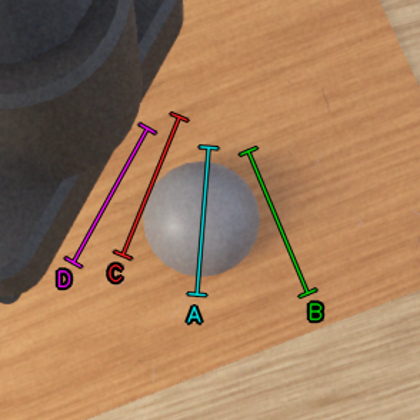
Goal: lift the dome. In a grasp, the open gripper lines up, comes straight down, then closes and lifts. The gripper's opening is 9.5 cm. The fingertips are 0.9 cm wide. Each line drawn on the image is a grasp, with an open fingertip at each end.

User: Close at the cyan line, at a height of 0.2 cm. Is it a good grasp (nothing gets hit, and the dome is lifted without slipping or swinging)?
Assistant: Yes
